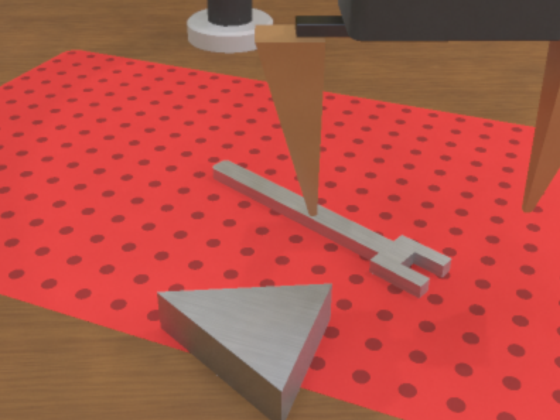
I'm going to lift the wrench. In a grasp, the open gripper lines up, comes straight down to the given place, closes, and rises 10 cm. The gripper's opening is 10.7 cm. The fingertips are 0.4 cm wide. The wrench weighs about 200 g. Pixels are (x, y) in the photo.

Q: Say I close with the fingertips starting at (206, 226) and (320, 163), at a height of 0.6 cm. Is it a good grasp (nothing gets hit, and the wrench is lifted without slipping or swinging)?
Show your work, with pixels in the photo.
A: Way in: clear.
The fingers overlap it by 0.3 cm from their tips.
Width at the pads: 1.4 cm
Once gripped, the pads press on it head-on.
Weight: about 200 g
Center of mass: (324, 222), 4.8 cm horizontally from the middle of where it's gripped
The pads can hold that.
Answer: Yes
